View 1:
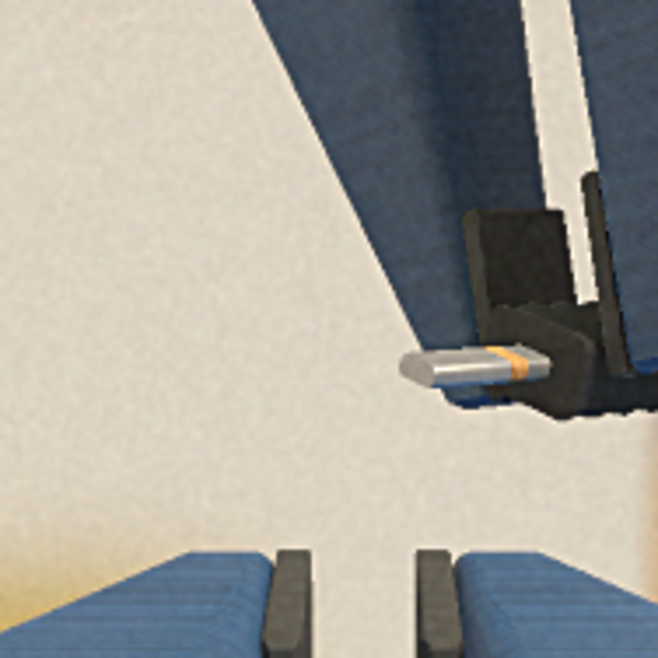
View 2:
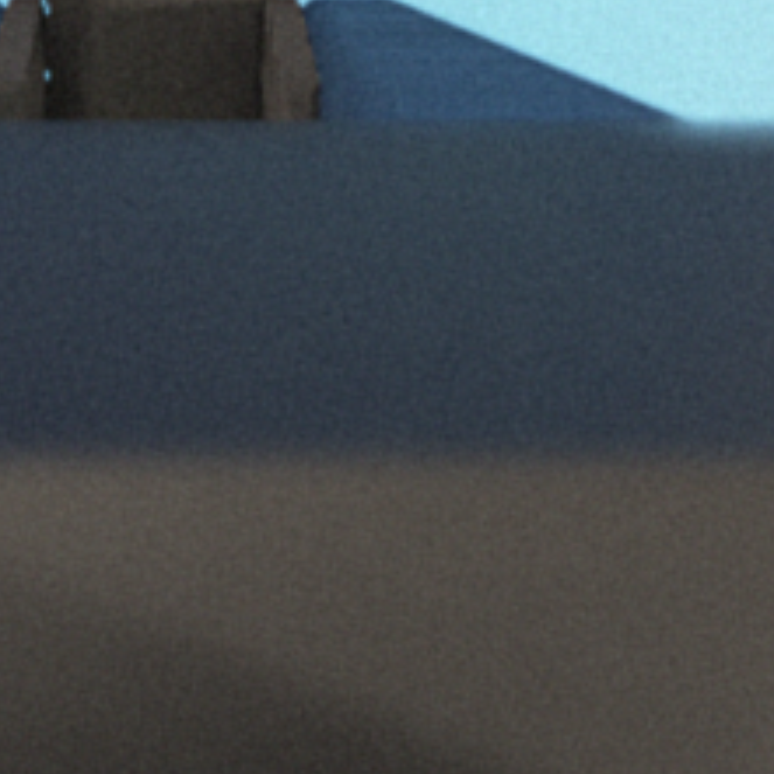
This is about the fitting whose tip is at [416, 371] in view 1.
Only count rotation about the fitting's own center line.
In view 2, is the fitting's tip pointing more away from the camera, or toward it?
Away

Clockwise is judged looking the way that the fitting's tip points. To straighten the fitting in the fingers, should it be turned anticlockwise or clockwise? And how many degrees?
27 degrees clockwise
